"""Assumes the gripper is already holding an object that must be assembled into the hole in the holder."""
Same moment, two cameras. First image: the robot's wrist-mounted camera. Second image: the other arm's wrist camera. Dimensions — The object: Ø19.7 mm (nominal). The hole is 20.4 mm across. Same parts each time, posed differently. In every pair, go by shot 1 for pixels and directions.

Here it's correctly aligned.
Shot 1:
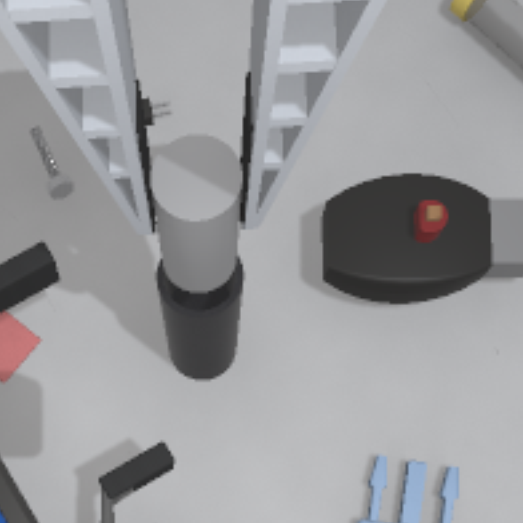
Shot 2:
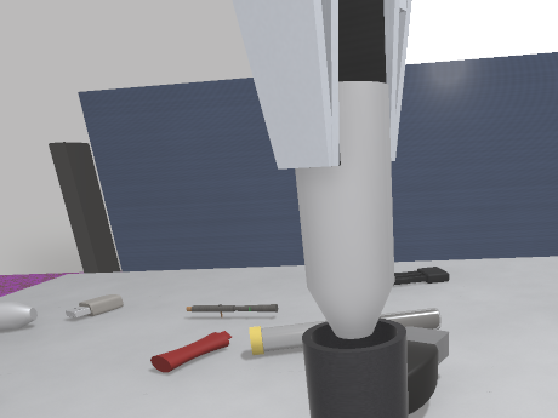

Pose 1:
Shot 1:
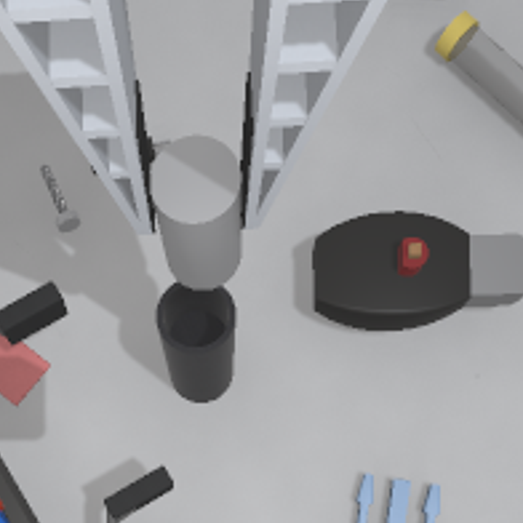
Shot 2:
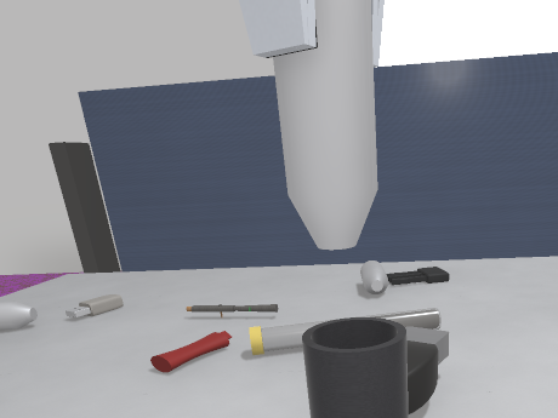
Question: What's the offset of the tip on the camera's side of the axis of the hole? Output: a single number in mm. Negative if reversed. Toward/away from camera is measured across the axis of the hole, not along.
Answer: -5.1
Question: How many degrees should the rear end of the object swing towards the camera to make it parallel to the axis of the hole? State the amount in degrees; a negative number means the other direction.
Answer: -1.1
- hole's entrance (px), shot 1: (195,315)
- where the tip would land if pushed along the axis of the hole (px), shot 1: (207,297)

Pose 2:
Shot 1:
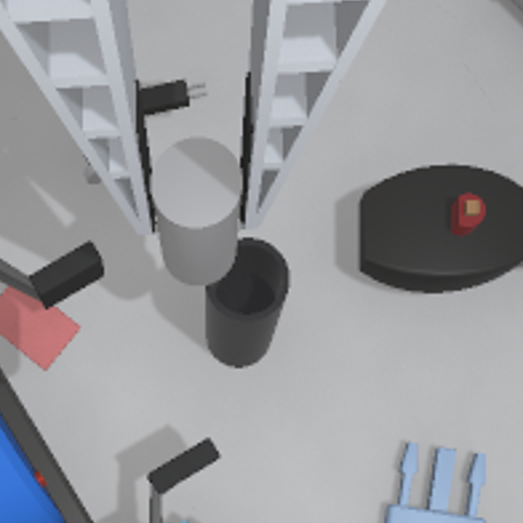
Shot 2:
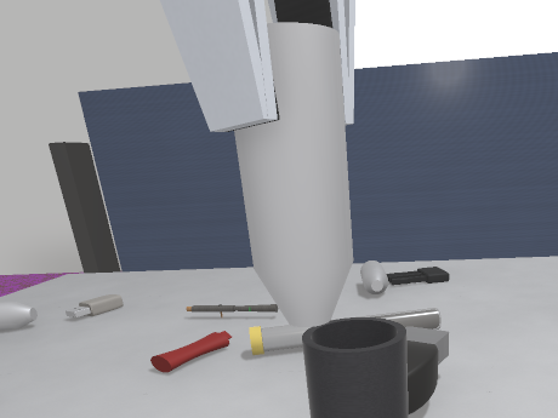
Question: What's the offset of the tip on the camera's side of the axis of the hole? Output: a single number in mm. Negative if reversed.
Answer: -1.2
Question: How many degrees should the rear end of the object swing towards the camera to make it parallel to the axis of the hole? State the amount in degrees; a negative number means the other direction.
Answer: 0.0
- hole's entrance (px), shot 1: (247,279)
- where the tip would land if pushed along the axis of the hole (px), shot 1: (199,273)

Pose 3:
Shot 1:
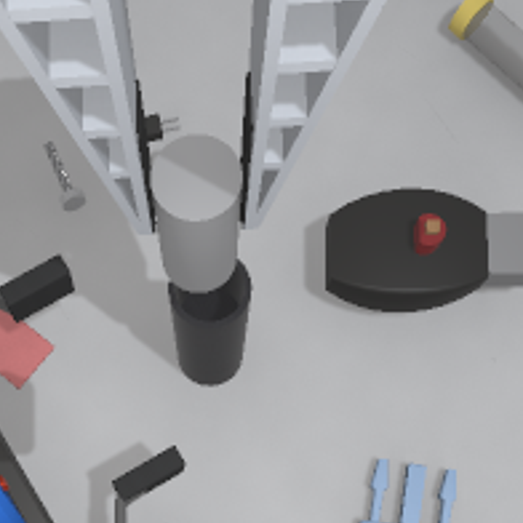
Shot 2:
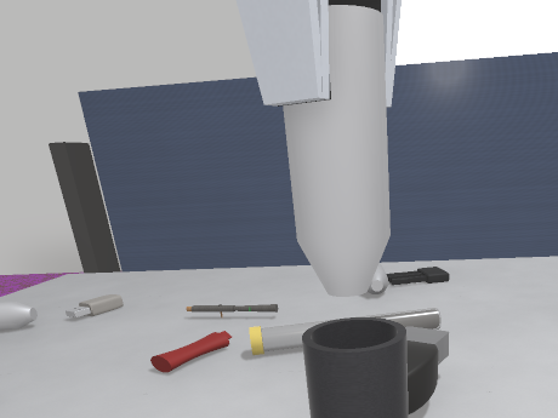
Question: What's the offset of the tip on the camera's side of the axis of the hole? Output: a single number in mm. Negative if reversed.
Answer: 0.7
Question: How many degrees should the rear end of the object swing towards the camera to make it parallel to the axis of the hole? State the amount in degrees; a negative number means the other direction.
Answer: 0.0
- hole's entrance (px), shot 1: (209,288)
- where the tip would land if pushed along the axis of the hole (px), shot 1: (200,290)

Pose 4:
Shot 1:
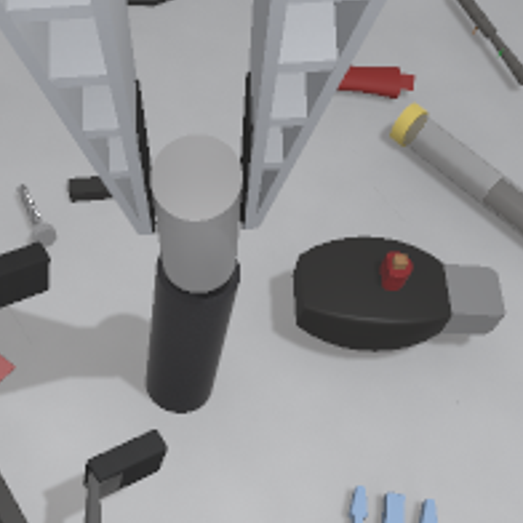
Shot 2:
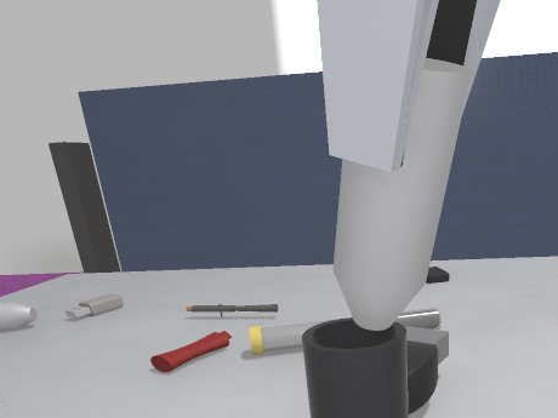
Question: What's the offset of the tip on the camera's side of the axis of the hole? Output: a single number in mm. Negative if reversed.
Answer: 5.3
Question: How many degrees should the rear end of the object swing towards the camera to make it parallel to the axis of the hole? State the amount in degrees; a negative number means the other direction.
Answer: -16.8
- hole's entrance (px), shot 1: (198,269)
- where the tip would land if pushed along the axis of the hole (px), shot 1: (198,284)
